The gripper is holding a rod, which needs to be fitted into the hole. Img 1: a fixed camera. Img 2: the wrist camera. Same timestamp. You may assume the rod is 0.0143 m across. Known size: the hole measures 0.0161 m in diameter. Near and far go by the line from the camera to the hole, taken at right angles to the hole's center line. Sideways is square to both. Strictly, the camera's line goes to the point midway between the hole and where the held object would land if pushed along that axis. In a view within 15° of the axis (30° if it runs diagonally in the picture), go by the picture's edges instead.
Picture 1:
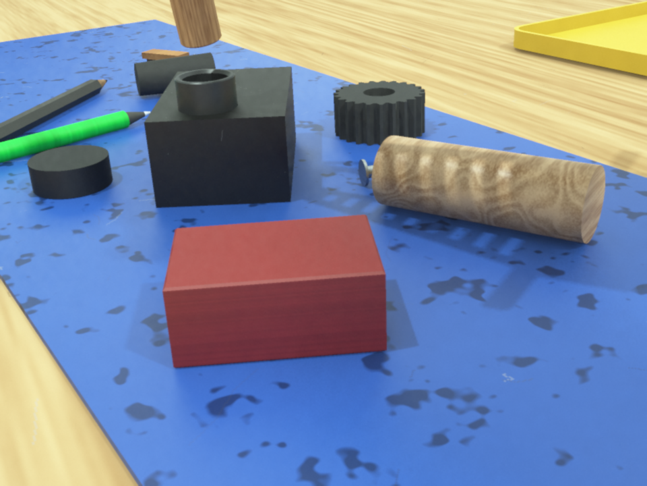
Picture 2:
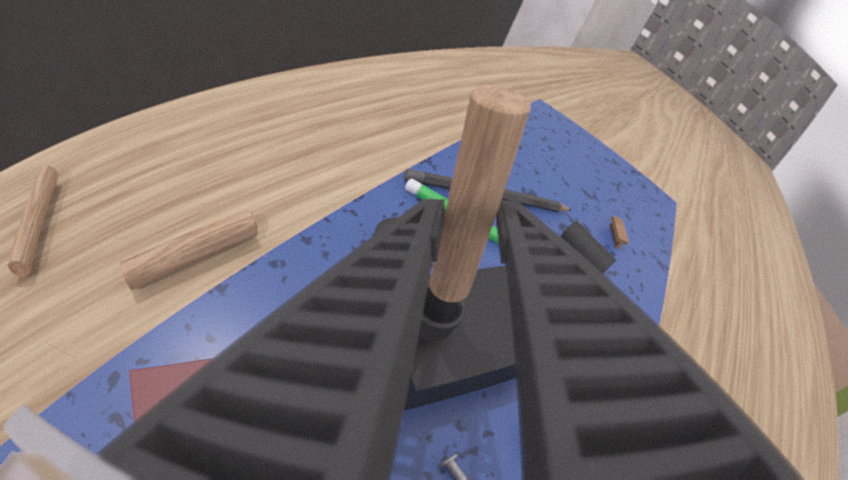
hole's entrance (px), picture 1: (204, 75)
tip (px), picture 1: (201, 40)
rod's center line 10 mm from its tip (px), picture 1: (194, 12)
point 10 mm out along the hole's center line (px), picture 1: (201, 46)
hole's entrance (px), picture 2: (439, 303)
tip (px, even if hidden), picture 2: (449, 286)
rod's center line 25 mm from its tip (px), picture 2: (463, 236)
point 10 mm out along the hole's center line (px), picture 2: (449, 288)
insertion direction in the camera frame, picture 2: [-0.30, 0.63, 0.71]
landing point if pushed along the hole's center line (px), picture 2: (438, 303)
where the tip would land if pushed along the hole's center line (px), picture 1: (205, 76)

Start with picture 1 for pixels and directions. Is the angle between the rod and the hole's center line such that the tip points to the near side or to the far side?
far side

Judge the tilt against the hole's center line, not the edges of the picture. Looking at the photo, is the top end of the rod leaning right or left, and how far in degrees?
Left, 7°

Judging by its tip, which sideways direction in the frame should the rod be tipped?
Left

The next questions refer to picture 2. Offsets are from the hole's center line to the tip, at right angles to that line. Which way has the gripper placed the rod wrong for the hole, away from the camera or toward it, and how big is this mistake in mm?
Toward the camera, 0.8 mm.

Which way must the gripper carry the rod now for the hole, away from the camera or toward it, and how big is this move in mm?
Away from the camera, 0.8 mm.
